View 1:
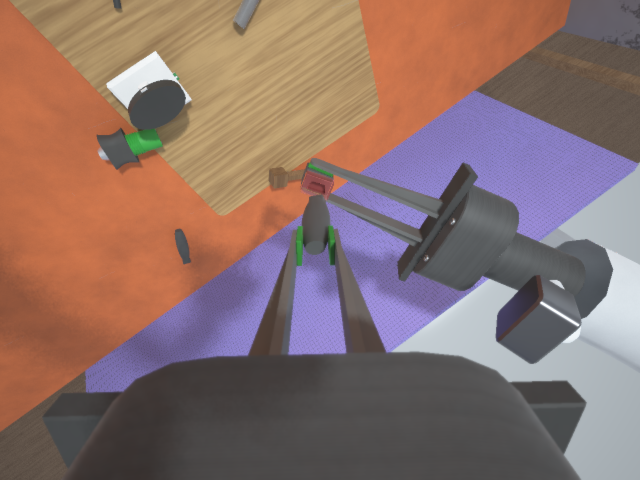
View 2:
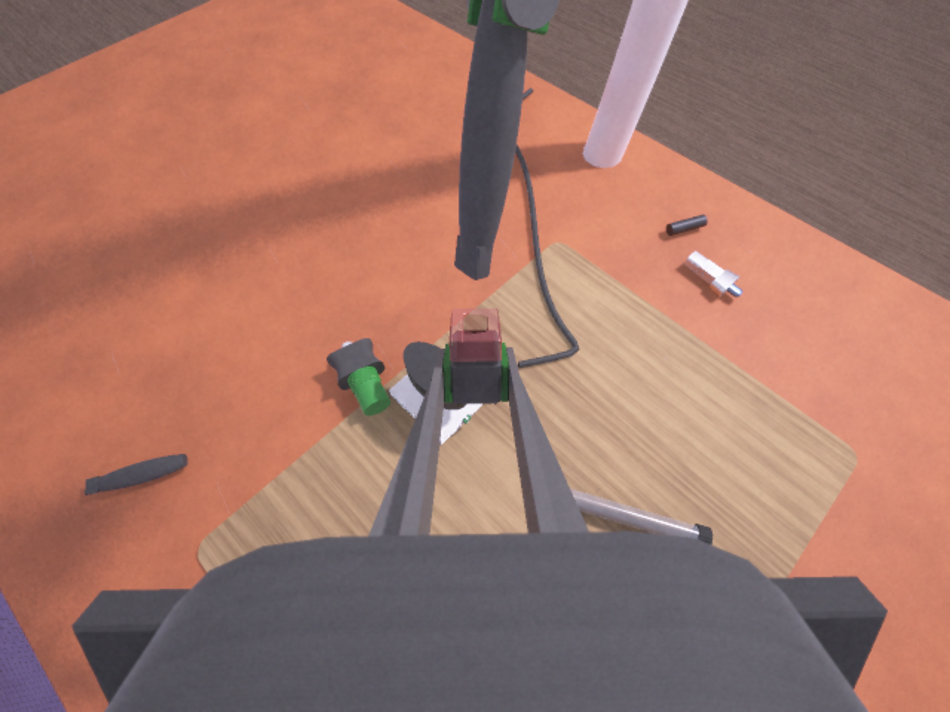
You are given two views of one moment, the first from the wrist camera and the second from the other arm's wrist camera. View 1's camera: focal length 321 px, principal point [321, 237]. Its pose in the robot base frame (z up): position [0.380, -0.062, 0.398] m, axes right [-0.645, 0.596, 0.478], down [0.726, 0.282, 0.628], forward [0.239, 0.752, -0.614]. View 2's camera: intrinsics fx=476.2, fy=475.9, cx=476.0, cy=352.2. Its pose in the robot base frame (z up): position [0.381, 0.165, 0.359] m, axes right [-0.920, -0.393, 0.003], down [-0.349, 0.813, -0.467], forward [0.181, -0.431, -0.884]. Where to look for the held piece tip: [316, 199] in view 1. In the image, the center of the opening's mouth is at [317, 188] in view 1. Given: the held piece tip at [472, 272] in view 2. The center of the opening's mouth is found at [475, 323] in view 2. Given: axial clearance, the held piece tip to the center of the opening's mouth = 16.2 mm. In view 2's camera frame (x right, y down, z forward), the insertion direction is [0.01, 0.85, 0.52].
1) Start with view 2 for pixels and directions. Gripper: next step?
Swing the held piece's back end 8° to the left and 3° nearer to the camera, pivoting on its tip. Roll it 31° clockwise, as seen from its back end. Then slide it straight in.
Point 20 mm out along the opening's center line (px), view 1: [316, 201]
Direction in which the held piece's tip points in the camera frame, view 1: [0.00, -0.44, 0.90]
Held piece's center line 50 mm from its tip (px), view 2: [497, 67]
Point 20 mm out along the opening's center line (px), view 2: [473, 259]
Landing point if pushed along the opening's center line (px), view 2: [473, 323]
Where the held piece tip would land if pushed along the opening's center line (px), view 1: [316, 188]
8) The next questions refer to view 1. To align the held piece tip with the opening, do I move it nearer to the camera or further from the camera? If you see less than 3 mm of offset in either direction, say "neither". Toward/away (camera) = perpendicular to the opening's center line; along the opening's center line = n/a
neither
